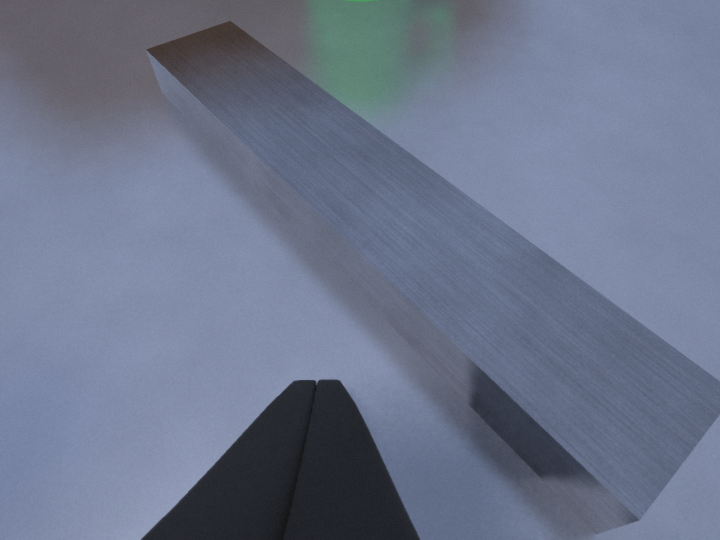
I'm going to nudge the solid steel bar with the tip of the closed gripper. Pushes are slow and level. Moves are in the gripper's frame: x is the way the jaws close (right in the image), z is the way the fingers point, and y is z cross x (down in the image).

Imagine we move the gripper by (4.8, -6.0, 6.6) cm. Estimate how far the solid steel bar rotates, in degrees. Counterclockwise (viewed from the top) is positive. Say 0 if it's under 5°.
26

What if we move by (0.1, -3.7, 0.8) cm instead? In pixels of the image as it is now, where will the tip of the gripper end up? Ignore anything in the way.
(318, 244)

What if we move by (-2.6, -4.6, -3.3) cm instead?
(145, 230)

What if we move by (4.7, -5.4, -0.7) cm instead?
(512, 177)

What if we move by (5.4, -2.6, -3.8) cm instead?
(605, 340)

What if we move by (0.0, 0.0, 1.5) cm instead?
(320, 365)
